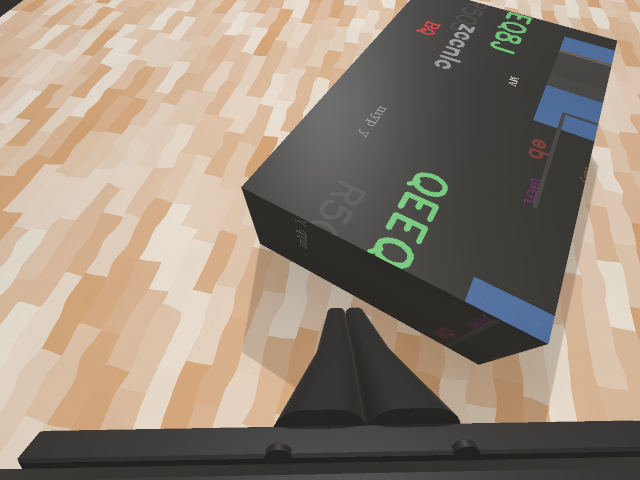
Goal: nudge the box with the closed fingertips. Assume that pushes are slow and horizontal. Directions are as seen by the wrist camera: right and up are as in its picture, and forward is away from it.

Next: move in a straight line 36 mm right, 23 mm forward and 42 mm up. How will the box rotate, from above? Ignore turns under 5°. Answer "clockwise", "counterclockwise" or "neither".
neither

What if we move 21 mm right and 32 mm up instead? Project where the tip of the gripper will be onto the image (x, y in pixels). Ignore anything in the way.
(405, 225)

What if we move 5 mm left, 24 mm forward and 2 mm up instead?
(327, 298)

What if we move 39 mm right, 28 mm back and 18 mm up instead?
(505, 271)
